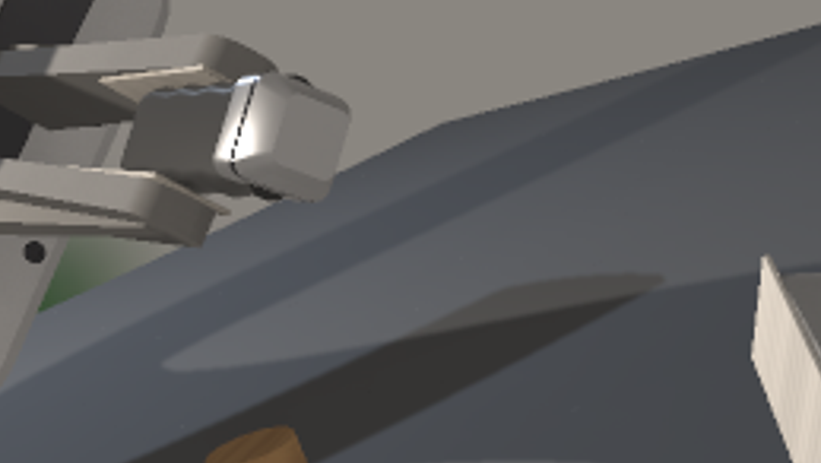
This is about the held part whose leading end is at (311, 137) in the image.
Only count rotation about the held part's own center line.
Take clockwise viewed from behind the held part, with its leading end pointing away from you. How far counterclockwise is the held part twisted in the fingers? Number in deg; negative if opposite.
-7.1
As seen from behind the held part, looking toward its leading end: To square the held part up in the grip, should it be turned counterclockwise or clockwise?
Counterclockwise
